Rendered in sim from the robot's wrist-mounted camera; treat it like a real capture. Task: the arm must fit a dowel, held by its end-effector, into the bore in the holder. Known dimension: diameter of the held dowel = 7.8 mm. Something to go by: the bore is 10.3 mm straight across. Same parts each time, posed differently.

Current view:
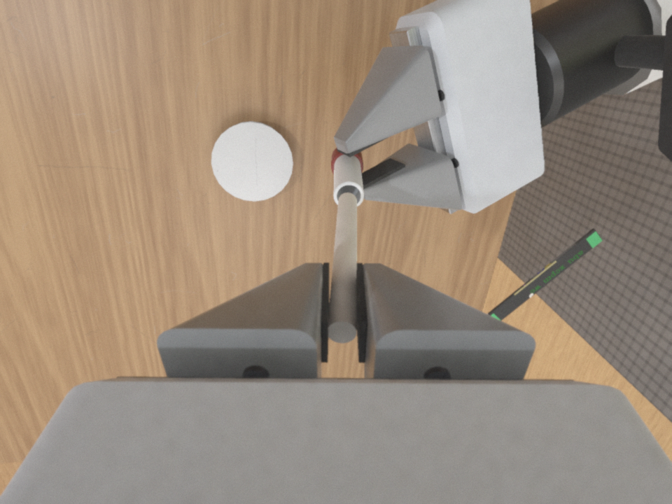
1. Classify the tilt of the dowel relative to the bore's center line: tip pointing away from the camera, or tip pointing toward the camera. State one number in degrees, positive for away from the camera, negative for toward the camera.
0.2
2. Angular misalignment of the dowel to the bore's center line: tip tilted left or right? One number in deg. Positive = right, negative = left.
2.3
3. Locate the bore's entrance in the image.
(348, 196)

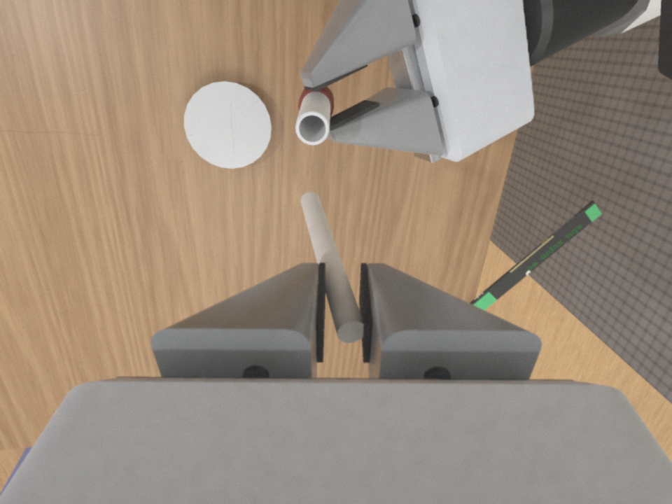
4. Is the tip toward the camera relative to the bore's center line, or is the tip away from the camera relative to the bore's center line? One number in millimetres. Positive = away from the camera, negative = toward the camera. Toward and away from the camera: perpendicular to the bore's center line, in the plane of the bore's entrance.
28.5
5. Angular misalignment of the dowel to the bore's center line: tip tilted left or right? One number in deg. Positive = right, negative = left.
-11.2
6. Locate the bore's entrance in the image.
(312, 128)

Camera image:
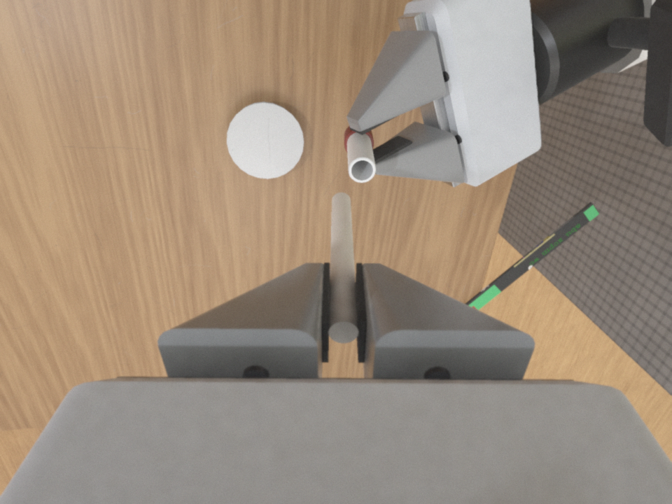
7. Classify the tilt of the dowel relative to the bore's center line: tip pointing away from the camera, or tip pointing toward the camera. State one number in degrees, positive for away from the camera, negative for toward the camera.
2.7
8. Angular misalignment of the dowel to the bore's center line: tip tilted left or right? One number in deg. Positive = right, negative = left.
-0.1
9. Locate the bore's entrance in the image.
(362, 170)

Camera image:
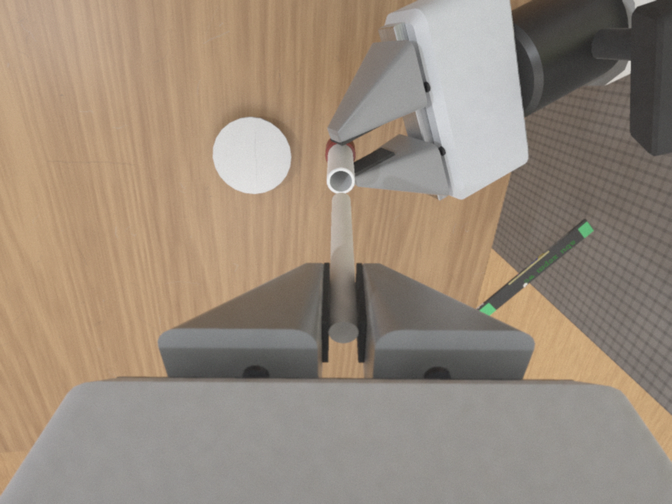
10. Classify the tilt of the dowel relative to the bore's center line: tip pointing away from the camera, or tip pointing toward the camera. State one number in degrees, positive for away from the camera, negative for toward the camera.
0.0
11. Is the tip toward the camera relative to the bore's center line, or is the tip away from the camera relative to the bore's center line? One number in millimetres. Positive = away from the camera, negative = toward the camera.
0.0
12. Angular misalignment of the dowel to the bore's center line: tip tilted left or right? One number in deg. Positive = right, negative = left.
0.0
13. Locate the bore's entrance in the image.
(340, 181)

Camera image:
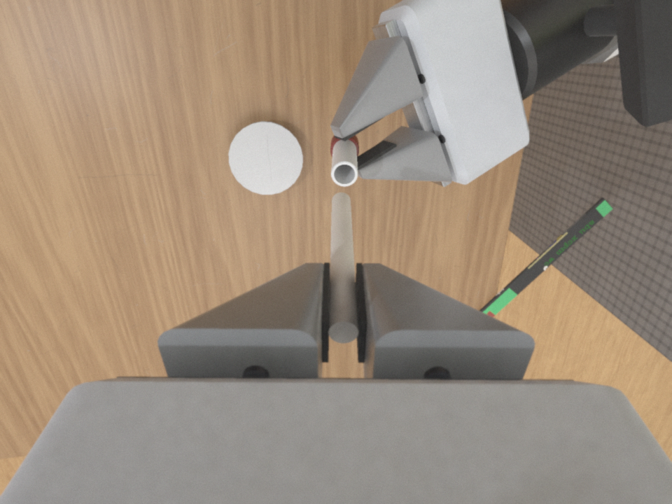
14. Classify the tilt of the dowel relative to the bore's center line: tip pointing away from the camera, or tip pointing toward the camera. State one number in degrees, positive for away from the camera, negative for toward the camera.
0.1
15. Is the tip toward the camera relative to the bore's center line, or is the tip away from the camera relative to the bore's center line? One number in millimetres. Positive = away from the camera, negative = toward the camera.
-2.0
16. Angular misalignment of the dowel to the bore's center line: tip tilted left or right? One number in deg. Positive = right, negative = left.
-1.0
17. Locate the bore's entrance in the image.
(344, 174)

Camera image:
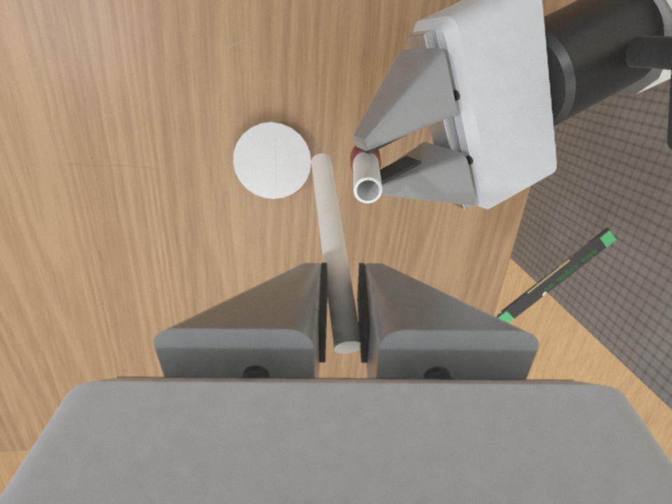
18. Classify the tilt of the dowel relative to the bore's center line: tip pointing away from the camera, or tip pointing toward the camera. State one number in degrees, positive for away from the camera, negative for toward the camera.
-19.8
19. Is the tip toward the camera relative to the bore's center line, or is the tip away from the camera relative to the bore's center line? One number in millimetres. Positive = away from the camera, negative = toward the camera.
-20.6
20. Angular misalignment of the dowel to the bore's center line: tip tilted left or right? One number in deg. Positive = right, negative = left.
-8.5
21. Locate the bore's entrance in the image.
(367, 190)

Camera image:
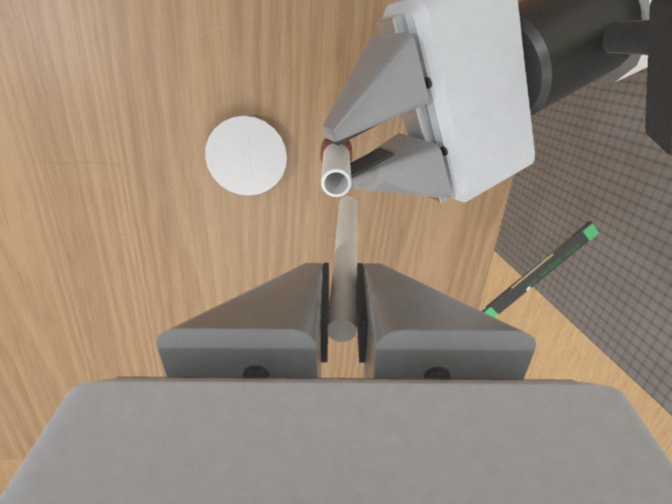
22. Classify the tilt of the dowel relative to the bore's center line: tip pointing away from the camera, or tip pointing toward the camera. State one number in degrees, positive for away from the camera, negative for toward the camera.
1.7
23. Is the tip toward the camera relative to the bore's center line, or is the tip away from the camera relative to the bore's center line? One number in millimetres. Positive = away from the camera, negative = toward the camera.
5.9
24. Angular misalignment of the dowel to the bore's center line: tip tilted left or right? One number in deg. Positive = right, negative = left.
2.6
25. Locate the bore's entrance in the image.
(336, 183)

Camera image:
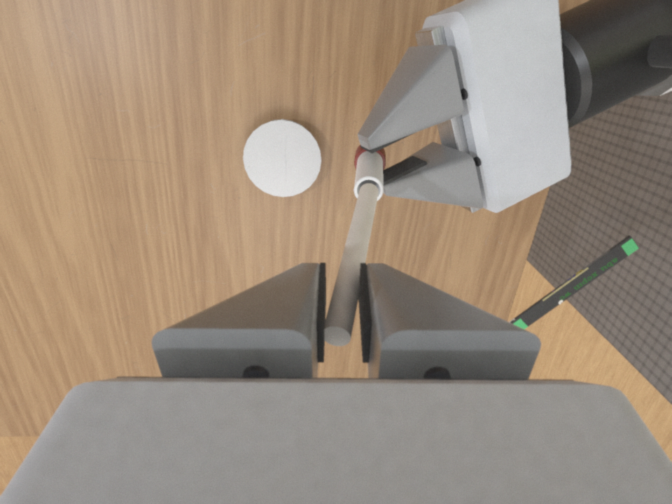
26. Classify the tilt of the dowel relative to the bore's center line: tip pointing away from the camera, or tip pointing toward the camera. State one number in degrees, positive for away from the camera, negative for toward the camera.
-5.1
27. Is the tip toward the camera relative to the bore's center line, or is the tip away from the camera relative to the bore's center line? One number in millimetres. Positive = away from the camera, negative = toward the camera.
-5.1
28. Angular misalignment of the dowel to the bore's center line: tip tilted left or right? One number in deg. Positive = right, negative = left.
5.1
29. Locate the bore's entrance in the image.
(368, 190)
